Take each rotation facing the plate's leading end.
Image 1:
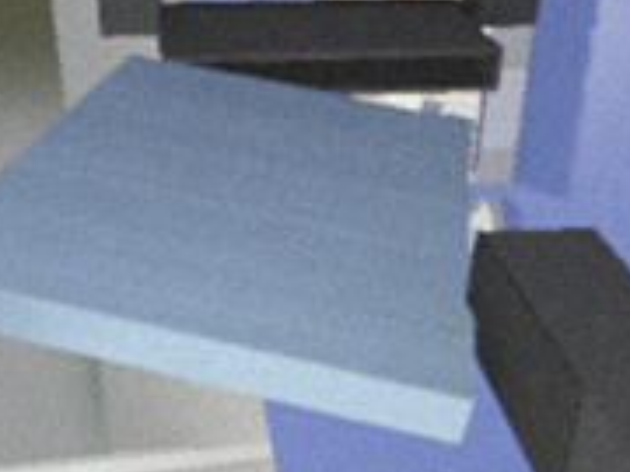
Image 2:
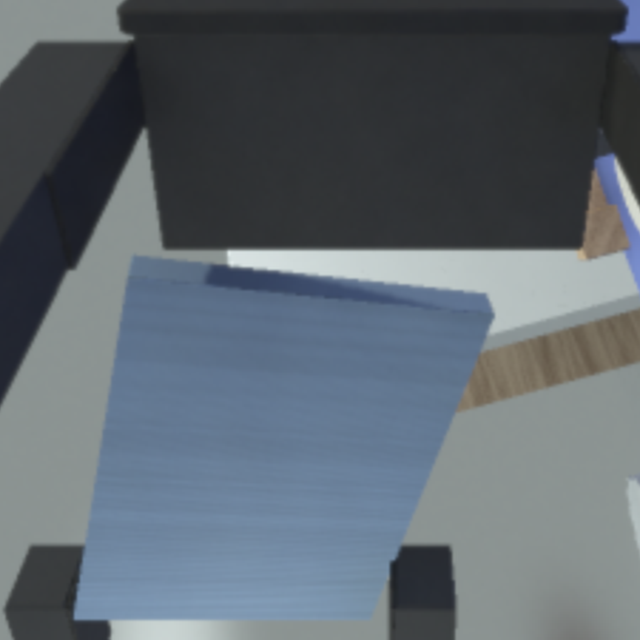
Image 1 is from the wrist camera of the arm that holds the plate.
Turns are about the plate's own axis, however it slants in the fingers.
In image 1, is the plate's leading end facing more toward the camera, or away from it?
away

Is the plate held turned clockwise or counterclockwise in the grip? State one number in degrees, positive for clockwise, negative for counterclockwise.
-8

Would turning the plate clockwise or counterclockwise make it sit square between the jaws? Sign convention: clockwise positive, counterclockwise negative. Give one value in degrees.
8

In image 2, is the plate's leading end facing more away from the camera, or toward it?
toward
